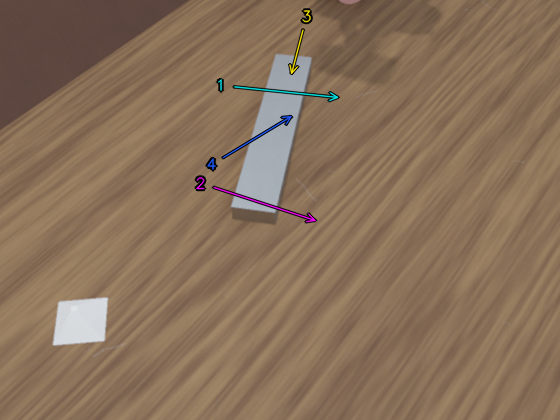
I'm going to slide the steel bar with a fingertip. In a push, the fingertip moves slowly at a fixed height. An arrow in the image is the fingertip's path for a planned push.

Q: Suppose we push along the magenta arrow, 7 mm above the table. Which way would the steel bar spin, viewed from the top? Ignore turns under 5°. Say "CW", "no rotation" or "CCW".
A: CCW
